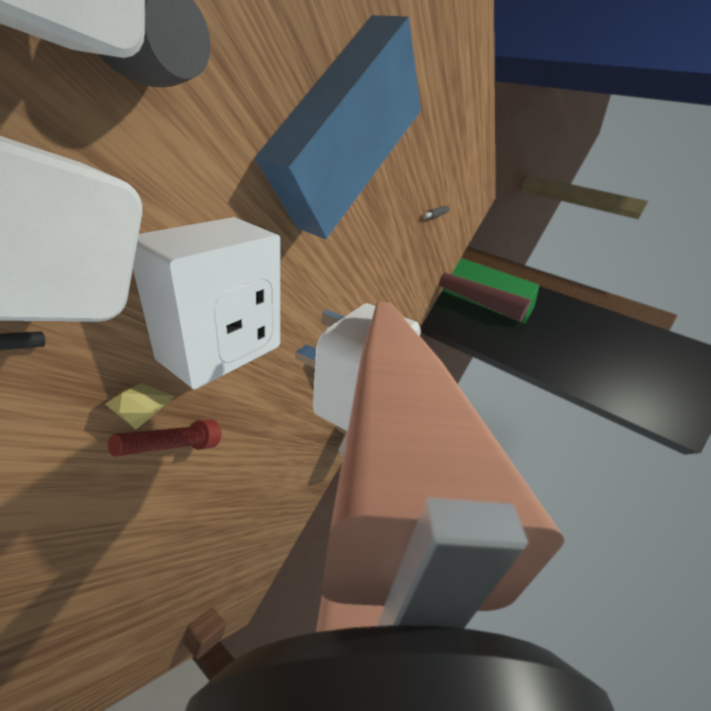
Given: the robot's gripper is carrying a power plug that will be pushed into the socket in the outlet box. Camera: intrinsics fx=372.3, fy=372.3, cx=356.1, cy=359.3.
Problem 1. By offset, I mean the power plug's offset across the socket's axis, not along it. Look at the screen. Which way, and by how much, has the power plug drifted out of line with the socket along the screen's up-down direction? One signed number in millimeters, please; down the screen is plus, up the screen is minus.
-6 mm

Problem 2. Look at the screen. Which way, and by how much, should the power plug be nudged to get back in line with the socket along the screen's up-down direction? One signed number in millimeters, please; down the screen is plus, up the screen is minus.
+6 mm

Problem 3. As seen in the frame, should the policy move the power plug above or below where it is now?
Below

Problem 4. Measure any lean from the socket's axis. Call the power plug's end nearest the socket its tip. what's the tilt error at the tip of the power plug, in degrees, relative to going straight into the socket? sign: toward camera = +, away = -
+4°

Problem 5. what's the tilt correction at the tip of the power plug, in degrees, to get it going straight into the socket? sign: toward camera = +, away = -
-4°

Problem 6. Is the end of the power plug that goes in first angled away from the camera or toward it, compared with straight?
toward

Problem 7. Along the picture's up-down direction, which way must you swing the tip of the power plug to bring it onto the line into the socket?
Upward

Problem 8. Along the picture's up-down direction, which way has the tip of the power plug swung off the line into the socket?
Downward

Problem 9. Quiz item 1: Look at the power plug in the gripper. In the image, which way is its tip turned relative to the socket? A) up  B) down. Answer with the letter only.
B
